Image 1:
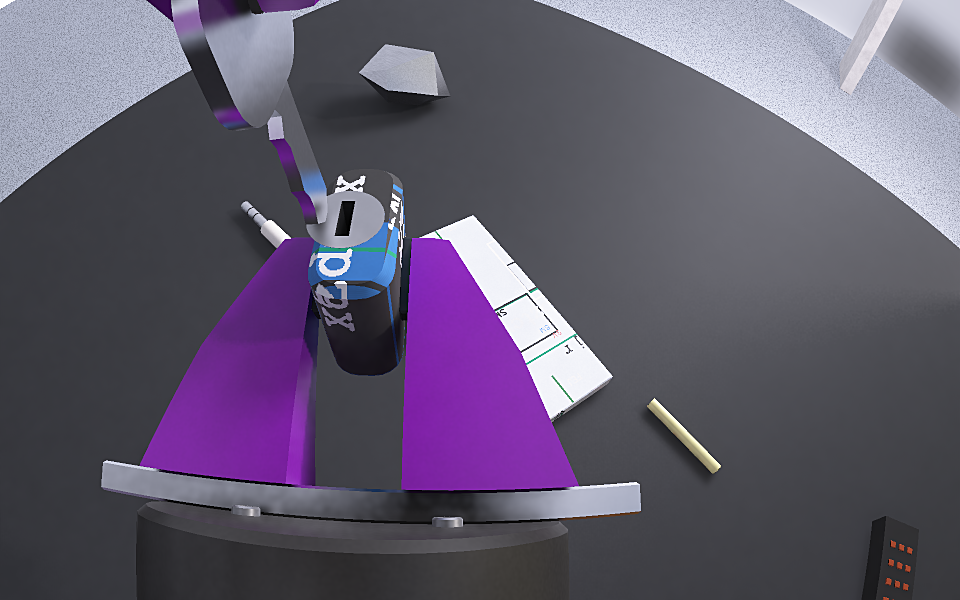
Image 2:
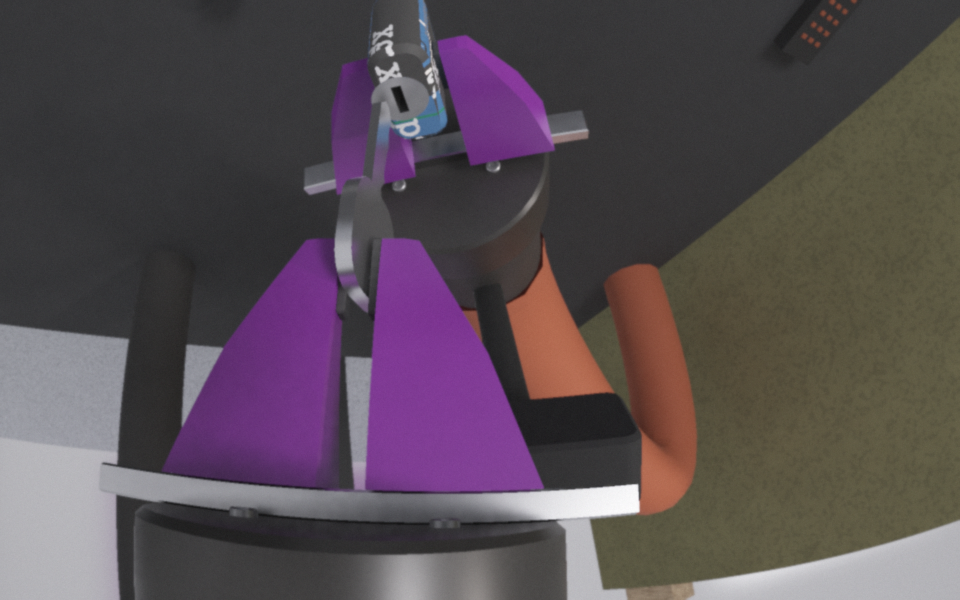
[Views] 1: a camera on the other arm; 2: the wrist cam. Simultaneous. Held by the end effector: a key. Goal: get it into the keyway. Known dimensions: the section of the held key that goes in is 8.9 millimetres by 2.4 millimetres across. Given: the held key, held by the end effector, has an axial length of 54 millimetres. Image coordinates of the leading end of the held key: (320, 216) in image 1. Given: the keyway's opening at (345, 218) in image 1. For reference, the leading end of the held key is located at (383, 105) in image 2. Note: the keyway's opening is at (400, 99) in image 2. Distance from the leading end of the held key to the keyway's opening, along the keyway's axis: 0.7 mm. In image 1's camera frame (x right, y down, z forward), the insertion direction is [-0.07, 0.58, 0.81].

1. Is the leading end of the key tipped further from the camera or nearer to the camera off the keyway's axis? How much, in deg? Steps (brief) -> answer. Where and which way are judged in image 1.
If it were straight, the key would be seen about 46° from end-on
It's seen about 44° from end-on
Its rear end leans 46 - 44 = 2° nearer to the camera, so its leading end points further from the camera
So: Further, 2 degrees
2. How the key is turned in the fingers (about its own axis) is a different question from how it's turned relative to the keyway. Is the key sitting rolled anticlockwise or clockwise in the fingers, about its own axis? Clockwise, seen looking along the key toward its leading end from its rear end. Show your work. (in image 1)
Across its leading end, its midline runs from (314, 217) to (326, 216)
Square in the fingers, that would run from (314, 215) to (326, 217)
So it's rolled about 13° anticlockwise
So: Anticlockwise
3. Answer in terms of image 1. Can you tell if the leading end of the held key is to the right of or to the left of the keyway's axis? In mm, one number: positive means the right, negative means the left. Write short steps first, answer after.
Leading end at (320, 216), keyway at (345, 218)
Gap along the axis ≈ 0.7 mm
Pushed straight in, it lands at (321, 218)
Its miss has a component of 23.8 px to the left
Scale that way ≈ 5.34 px/mm
Offset = 23.8 / 5.34 = 4.5 mm
So: -4.5
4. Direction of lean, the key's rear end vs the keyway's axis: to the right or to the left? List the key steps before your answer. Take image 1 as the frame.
Leading end at (320, 216)
30 mm back along its center line: (267, 85)
If it were straight, that would be at (292, 74)
The difference has a component of 25.9 px to the left
At about 6.82 px/mm, that's 25.9 / 6.82 = 3.8 mm
Its rear end leans asin(3.8 / 30) = 7° that way, so its leading end points to the right
So: Left
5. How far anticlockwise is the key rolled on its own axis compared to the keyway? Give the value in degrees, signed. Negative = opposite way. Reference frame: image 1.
-1
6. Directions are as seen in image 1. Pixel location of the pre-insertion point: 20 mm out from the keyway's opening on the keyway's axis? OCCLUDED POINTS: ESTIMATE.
(330, 130)
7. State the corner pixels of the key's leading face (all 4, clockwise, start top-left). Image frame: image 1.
(315, 211), (327, 210), (325, 221), (313, 222)
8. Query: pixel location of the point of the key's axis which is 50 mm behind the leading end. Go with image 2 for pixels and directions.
(364, 282)
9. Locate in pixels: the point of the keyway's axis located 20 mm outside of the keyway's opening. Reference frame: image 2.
(401, 153)
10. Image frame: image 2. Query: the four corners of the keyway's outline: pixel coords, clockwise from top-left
(390, 87), (400, 85), (409, 110), (400, 113)
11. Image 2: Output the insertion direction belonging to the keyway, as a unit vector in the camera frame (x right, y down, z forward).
[-0.11, -0.88, 0.46]
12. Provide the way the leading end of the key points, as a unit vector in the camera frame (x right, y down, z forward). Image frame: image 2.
[-0.02, -0.93, 0.37]
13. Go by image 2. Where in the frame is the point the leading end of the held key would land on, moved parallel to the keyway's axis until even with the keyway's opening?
(383, 104)
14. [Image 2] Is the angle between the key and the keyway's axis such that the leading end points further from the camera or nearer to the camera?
Nearer
